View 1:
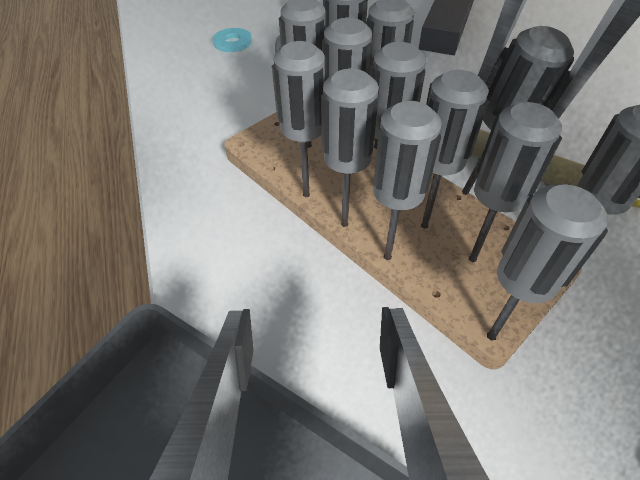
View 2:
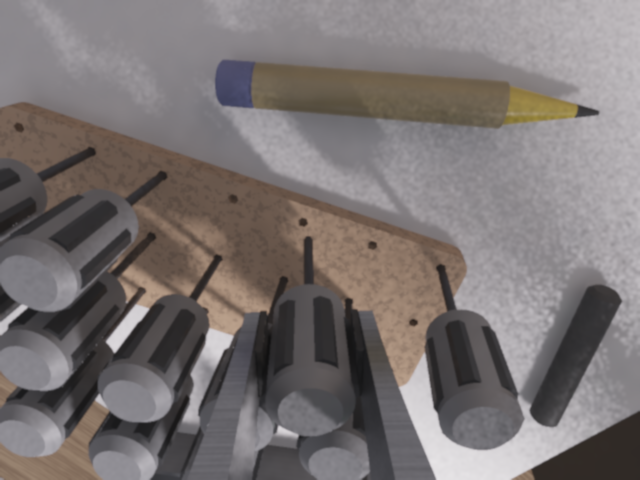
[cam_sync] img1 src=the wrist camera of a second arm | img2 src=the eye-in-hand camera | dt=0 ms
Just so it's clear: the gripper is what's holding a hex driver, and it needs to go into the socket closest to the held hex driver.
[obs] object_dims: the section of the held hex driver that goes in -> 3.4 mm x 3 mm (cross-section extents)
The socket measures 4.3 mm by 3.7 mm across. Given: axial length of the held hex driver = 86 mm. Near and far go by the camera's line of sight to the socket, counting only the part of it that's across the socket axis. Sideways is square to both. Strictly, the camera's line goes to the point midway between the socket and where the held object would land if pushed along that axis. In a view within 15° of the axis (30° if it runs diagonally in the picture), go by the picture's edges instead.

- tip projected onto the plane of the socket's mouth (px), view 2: (310, 230)
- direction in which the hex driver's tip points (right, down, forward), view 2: [-0.02, -0.45, 0.89]
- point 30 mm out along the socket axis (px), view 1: (471, 153)
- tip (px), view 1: (464, 192)
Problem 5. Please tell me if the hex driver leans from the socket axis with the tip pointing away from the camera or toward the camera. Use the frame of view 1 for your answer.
away
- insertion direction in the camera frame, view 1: [0.01, 0.62, 0.78]
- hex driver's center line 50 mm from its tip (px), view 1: (506, 115)
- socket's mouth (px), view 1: (457, 197)
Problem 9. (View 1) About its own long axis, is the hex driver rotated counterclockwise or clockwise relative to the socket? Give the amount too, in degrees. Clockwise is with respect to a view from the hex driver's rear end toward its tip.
Unclear from this view: somewhere between 1.0° clockwise and 28.0° counterclockwise. I'd look again from closer, or from another side.
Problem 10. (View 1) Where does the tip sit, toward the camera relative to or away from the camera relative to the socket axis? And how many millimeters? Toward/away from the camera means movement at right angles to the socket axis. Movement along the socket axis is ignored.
toward, 3.7 mm
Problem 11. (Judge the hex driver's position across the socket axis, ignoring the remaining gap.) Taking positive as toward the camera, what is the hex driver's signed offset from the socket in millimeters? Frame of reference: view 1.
+3.7 mm
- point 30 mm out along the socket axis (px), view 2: (291, 257)
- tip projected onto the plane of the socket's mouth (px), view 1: (461, 203)
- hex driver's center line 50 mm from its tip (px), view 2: (309, 317)
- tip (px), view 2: (308, 239)
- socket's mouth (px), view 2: (303, 222)
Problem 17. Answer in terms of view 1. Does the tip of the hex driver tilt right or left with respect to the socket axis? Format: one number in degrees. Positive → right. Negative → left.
-7.1
